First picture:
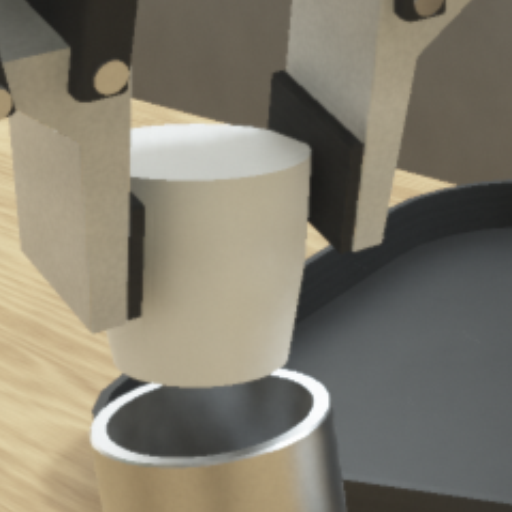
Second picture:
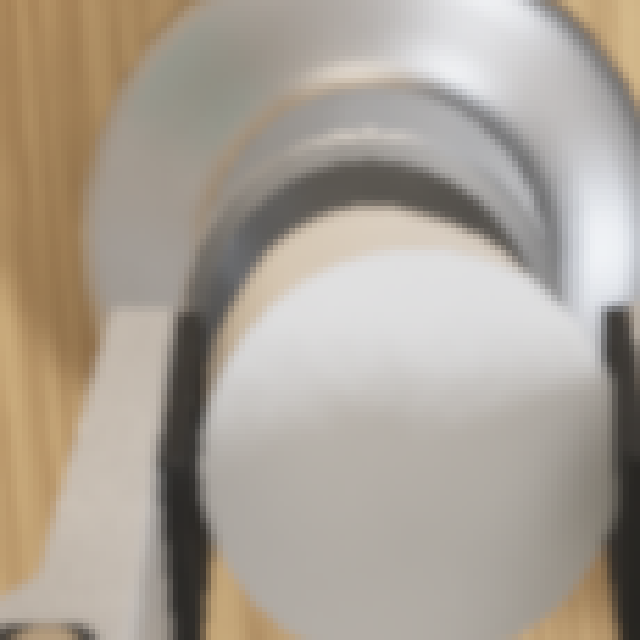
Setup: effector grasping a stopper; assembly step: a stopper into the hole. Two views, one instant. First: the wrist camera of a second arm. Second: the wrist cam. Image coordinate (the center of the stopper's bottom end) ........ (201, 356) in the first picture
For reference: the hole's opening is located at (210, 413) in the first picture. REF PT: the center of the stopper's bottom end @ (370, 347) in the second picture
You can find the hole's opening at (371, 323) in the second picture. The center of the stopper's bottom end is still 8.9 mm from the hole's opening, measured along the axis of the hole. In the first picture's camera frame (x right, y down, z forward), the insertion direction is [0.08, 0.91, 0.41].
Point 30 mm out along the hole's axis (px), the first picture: (179, 218)
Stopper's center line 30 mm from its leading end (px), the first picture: (194, 153)
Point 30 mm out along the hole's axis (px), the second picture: (368, 413)
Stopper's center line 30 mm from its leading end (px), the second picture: (413, 457)
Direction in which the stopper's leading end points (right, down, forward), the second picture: [-0.08, -0.05, 1.00]
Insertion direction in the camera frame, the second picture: [0.04, -0.02, 1.00]
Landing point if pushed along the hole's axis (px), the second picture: (371, 323)
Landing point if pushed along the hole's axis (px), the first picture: (210, 413)

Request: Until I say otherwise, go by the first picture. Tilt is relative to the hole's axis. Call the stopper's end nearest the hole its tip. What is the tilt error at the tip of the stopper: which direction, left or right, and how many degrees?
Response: Left, 6.8°

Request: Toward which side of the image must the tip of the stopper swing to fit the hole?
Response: Right

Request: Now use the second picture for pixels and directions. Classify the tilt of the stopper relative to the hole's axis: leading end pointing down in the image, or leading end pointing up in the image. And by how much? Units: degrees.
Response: Up, 1.9°

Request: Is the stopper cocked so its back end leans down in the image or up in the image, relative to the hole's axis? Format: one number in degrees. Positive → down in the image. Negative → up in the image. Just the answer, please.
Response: 1.9
